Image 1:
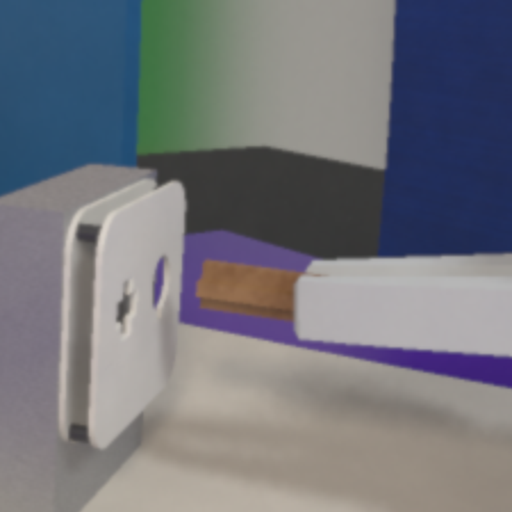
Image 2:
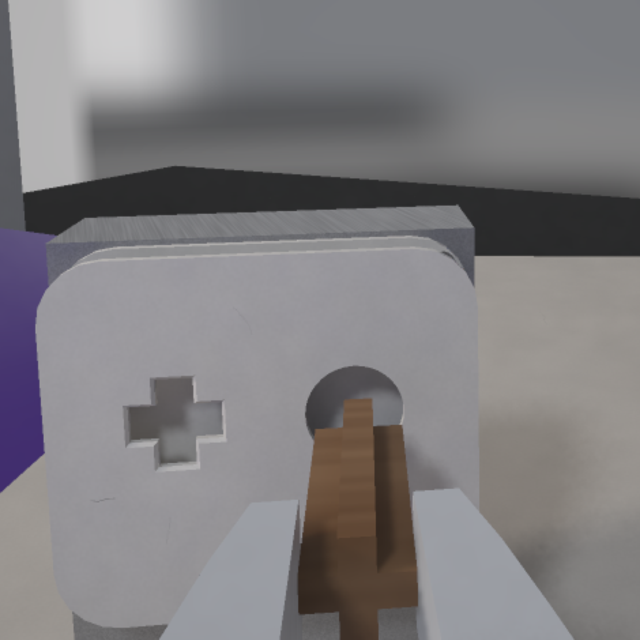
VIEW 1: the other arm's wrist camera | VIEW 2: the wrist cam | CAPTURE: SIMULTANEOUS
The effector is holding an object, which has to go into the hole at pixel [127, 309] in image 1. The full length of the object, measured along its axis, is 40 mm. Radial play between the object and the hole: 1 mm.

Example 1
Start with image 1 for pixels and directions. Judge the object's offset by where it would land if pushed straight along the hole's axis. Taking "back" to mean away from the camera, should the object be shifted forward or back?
forward

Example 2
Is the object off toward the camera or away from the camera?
away from the camera

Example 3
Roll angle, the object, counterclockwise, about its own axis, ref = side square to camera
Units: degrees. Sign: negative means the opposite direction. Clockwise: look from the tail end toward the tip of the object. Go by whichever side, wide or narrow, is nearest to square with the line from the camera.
16

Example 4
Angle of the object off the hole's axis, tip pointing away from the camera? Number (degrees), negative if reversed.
1

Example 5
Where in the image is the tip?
[203, 283]

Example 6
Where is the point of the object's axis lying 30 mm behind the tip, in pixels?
[294, 296]

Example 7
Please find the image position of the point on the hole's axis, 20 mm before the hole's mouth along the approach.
[191, 318]

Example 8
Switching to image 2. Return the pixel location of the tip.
[359, 440]

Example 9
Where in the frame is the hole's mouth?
[175, 423]

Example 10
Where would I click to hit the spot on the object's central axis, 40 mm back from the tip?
[358, 592]

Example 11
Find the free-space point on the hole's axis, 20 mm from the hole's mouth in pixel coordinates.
[150, 479]

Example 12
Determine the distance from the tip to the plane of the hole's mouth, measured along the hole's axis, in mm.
14 mm

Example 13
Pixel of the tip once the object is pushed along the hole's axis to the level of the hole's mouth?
[358, 405]

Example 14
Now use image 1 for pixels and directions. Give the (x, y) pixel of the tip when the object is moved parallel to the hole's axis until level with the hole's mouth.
[161, 278]
